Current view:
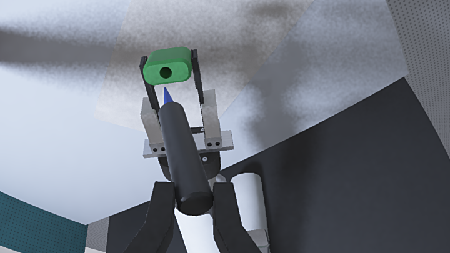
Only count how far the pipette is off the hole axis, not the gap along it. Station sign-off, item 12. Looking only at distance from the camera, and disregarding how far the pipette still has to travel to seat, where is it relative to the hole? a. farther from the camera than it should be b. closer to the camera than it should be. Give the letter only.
a

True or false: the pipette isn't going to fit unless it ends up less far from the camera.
True

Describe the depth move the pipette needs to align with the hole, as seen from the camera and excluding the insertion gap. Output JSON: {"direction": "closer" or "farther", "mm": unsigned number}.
{"direction": "closer", "mm": 3.0}

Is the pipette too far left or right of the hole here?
right

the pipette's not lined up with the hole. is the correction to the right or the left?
to the left

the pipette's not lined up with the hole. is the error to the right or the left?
to the right

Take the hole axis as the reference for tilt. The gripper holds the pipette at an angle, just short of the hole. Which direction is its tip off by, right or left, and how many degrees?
Left, 13 degrees

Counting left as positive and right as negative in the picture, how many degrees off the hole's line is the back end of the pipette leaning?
-13°

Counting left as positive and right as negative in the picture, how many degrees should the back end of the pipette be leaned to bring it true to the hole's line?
13°
